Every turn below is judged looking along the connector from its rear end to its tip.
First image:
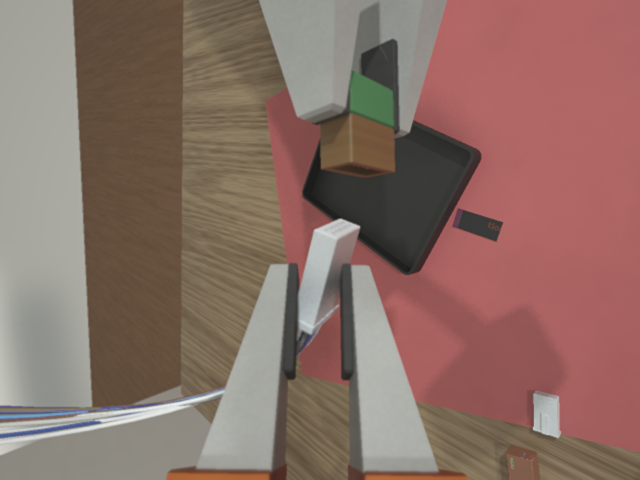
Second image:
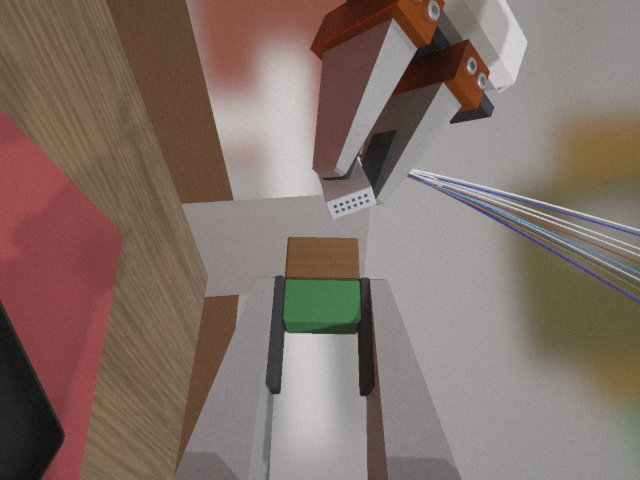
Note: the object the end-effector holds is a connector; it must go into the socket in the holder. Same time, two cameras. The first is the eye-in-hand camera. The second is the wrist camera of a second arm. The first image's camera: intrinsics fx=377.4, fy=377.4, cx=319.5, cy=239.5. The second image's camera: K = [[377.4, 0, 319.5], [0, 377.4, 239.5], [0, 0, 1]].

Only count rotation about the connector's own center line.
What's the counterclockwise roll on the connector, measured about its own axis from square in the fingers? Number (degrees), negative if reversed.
28
